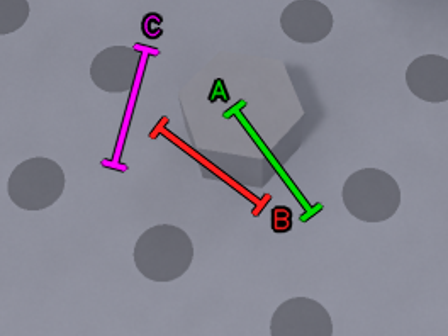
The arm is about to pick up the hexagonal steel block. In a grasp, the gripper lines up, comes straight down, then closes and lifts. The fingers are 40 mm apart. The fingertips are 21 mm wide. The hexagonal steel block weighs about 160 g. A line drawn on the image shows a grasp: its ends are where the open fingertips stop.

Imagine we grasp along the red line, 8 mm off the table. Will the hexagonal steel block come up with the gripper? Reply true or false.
true
